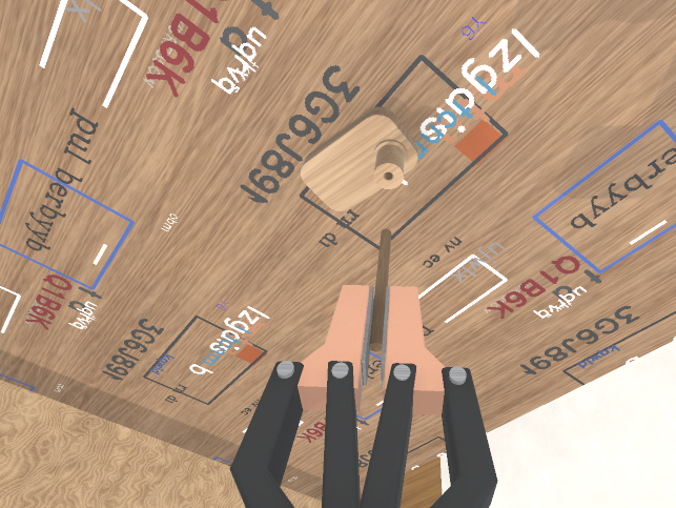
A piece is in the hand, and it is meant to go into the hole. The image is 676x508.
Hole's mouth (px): [388, 176]
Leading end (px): [386, 233]
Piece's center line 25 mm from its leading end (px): [382, 273]
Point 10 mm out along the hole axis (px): [387, 186]
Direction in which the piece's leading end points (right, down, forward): [0.04, -0.56, 0.83]
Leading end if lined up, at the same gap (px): [382, 235]
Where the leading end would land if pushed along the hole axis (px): [391, 174]

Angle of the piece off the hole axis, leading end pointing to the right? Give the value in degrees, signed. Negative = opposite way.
0

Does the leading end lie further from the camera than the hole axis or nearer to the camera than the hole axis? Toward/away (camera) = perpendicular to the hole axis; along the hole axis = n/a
Nearer
